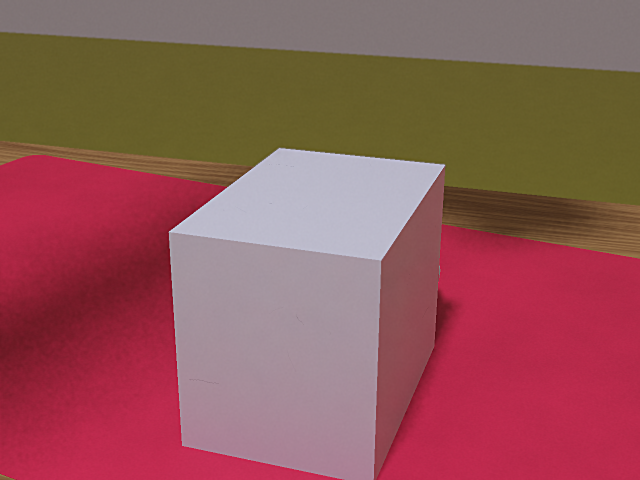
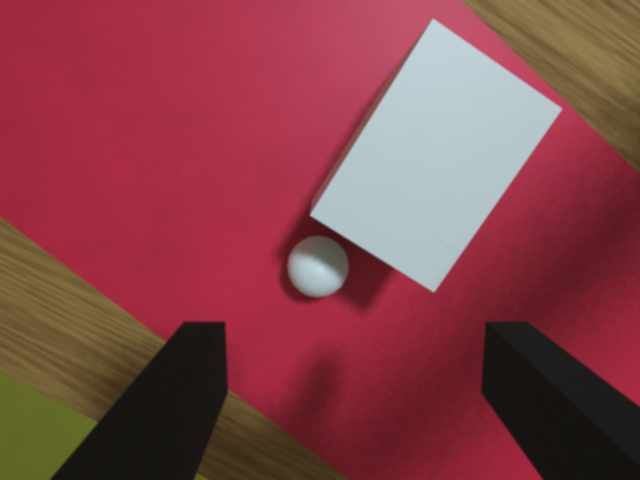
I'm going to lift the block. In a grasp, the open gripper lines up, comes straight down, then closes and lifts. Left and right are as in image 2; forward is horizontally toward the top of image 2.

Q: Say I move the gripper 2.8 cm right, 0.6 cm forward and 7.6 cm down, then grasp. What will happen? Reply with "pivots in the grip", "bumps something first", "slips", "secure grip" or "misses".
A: slips
